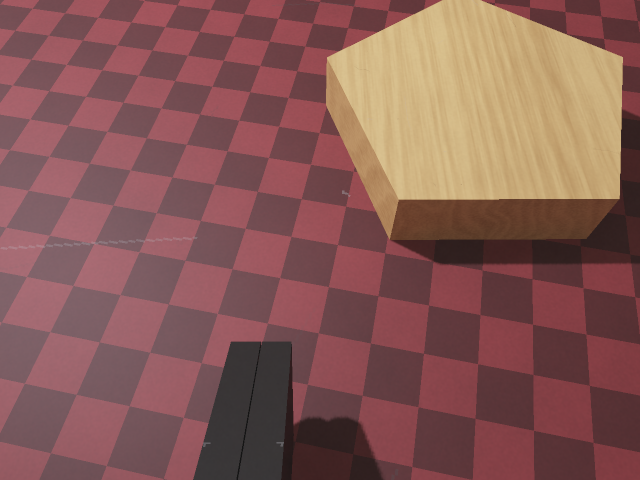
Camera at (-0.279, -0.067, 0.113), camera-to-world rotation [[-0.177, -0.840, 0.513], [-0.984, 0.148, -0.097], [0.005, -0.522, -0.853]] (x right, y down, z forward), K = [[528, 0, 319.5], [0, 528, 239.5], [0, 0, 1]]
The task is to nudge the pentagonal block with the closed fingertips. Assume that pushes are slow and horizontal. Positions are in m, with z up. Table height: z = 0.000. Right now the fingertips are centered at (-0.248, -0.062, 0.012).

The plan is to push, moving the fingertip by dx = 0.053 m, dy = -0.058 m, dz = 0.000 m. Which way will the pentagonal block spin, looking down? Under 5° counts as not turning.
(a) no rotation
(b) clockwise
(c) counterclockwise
a
